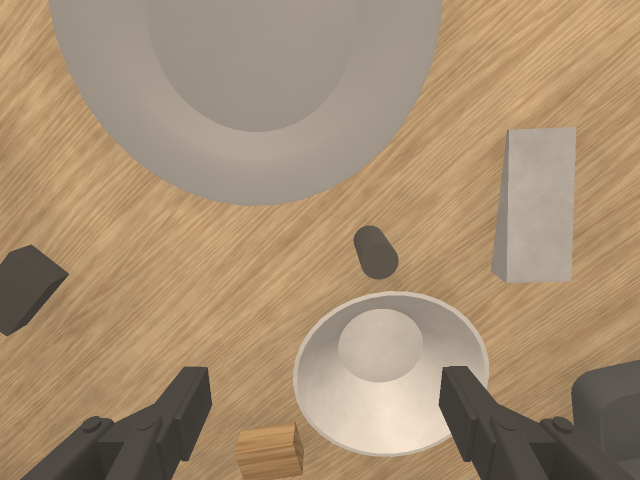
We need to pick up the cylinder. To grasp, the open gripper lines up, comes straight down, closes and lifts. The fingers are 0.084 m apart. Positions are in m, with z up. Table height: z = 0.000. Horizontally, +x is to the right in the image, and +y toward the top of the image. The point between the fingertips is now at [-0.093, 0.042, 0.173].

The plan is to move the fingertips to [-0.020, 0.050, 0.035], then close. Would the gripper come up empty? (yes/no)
yes

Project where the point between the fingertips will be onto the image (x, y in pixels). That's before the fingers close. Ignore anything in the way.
[420, 250]

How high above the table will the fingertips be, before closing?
0.035 m

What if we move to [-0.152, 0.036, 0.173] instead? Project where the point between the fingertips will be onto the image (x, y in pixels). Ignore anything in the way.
[166, 398]

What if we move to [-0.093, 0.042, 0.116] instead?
[324, 311]

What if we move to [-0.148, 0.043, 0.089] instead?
[234, 287]
